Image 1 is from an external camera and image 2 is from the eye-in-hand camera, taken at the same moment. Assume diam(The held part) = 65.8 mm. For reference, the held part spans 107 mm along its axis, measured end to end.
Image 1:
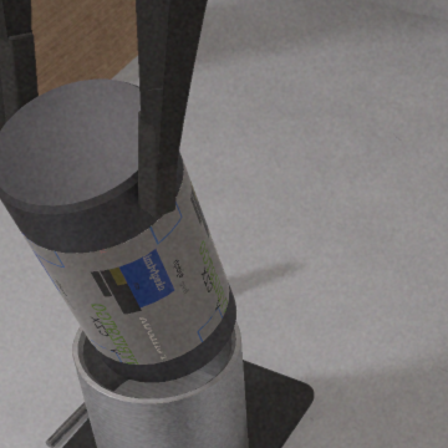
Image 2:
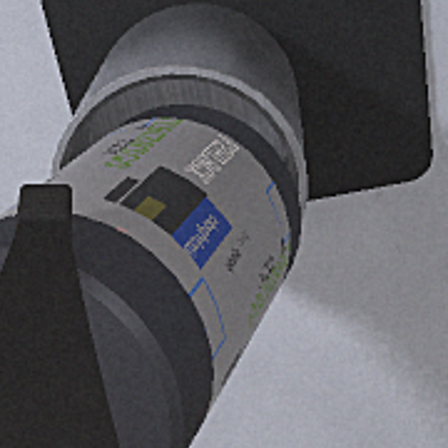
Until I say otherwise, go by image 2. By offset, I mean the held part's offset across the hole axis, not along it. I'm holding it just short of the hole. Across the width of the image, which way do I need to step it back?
To the left.
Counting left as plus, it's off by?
-5.1 mm
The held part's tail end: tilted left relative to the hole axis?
Yes
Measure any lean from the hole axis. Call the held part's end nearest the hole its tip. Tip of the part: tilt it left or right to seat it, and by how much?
Left by 14°
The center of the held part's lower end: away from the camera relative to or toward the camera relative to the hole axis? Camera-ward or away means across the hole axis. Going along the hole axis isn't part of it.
Away
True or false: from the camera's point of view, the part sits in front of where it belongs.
False
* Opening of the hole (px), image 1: (157, 341)
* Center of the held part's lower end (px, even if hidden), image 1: (166, 324)
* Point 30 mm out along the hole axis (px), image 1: (149, 290)
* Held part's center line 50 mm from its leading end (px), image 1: (129, 249)
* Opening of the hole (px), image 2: (175, 197)
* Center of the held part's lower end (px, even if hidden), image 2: (189, 216)
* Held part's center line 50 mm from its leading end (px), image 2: (127, 287)
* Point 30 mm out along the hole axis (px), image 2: (166, 238)
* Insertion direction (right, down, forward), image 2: [0.17, -0.55, 0.82]
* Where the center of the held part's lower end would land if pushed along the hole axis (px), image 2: (191, 205)
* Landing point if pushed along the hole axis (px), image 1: (168, 338)
